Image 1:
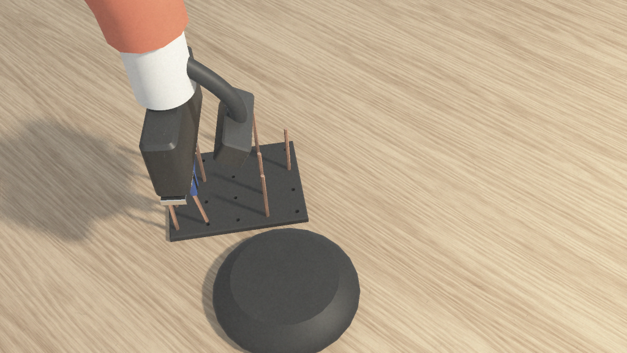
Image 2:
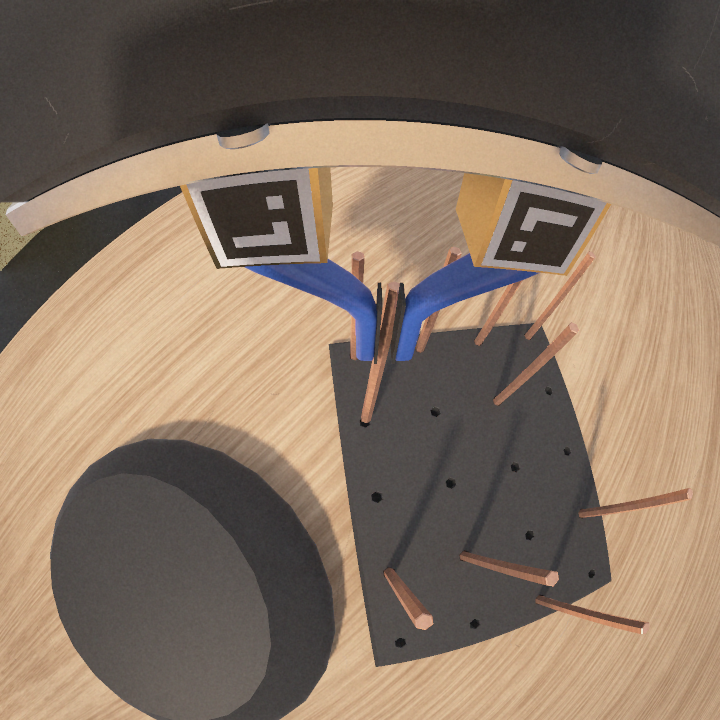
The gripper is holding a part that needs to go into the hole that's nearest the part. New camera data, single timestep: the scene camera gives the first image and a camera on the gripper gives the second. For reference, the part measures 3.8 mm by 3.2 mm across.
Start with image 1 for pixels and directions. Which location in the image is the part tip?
[207, 221]
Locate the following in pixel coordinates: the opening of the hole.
[207, 224]
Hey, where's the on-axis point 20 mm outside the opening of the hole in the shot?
[204, 210]
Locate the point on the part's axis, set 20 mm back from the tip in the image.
[200, 207]
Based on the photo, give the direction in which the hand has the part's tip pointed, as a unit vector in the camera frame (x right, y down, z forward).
[0.21, 0.69, 0.69]
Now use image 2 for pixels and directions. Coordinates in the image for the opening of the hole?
[365, 422]
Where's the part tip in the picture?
[365, 419]
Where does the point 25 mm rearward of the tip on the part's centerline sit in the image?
[374, 380]
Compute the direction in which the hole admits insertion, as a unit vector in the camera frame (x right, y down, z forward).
[-0.03, 0.45, 0.89]
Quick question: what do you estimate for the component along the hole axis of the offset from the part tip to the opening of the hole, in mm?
4.4
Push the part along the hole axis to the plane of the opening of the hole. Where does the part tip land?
[365, 422]
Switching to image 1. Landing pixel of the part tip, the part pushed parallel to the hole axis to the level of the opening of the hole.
[207, 224]
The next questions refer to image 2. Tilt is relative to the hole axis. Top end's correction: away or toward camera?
toward
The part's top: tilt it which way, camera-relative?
Toward the camera.
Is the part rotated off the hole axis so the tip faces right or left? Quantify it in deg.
2 degrees left
